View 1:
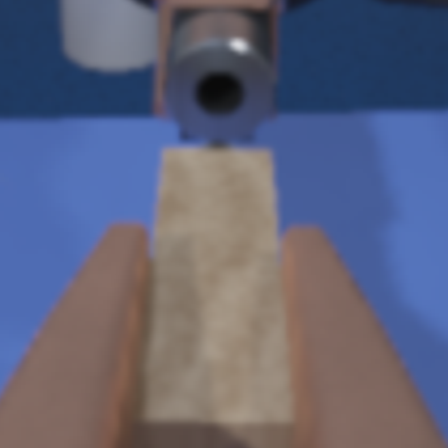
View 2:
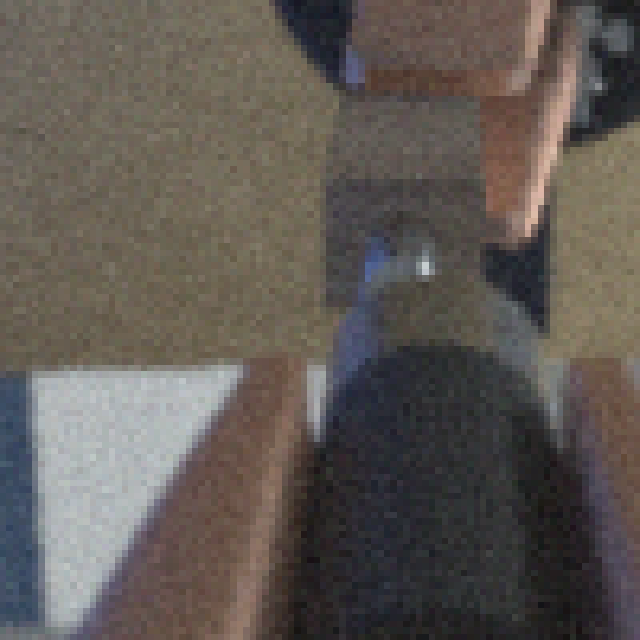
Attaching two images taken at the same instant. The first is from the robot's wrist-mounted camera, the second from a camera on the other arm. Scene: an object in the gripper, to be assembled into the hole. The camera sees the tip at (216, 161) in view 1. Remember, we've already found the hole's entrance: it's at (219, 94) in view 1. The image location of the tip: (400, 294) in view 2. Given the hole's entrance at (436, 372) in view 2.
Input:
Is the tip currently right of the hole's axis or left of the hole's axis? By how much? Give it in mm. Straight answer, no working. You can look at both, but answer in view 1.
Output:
0 mm
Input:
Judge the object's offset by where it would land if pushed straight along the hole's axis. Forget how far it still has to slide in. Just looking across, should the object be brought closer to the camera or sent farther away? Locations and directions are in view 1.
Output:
closer
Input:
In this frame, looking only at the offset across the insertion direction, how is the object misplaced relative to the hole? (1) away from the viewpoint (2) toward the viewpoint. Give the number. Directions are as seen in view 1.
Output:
1
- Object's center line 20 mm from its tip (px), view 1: (214, 278)
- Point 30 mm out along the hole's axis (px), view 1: (216, 249)
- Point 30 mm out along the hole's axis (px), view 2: (436, 185)
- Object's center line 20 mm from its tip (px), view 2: (407, 182)
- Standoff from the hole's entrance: 11 mm
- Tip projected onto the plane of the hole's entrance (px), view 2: (396, 375)
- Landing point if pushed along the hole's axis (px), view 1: (217, 112)
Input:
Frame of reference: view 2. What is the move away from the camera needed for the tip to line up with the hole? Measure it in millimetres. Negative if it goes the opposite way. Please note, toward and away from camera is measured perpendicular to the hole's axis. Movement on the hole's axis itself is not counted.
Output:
0
